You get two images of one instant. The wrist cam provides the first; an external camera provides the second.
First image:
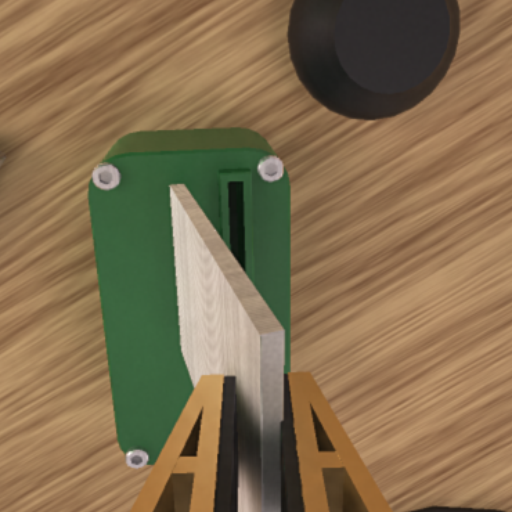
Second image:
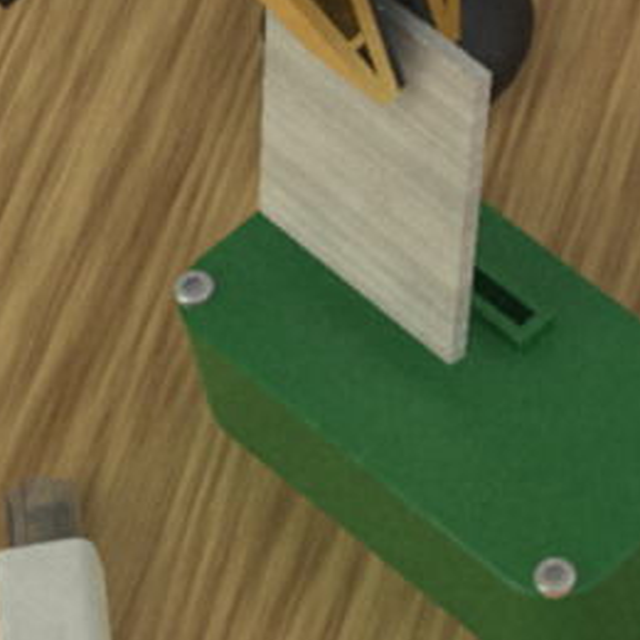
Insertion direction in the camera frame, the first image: [-0.13, -0.29, 0.95]
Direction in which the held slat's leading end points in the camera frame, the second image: [-0.17, 0.64, 0.74]
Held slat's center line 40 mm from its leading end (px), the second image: [371, 115]
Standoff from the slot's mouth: 3.0 mm
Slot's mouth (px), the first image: [238, 266]
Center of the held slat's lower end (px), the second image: [360, 282]
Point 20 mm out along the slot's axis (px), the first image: [245, 303]
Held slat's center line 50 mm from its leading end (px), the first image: [239, 398]
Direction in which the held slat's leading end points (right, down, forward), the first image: [-0.33, -0.31, 0.89]
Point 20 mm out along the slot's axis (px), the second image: [416, 175]
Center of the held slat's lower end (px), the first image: [182, 270]
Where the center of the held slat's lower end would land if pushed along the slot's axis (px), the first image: [182, 265]
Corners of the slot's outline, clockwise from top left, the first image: [227, 181], [243, 180], [247, 343], [233, 344]
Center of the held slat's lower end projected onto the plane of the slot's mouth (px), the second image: [363, 293]

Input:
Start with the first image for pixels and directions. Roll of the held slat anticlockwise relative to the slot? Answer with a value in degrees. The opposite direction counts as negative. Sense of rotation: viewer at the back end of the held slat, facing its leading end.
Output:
0

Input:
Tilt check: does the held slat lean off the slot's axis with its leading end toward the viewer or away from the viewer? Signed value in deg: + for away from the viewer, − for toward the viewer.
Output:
-2

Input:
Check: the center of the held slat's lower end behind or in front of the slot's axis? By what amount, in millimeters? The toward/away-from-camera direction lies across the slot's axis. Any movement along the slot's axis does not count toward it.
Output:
In front, 1.8 mm
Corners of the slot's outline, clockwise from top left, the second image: [328, 179], [344, 165], [536, 313], [520, 327]

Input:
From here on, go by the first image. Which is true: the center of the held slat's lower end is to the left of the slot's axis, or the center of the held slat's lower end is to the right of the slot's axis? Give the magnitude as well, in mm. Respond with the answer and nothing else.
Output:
Left, 14.7 mm

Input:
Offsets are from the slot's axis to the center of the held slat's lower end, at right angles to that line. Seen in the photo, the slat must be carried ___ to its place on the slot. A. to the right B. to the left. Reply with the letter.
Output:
A
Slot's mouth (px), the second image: [431, 245]

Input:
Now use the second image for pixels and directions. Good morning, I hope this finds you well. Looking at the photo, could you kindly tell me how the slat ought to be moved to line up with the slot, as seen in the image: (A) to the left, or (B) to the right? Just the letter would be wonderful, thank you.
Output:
B

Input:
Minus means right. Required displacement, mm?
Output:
-13.0 mm

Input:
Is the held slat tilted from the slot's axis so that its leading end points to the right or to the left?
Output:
Left

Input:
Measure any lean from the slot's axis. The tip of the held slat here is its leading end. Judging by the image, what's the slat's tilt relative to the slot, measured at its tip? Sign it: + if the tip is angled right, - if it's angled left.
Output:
-11°
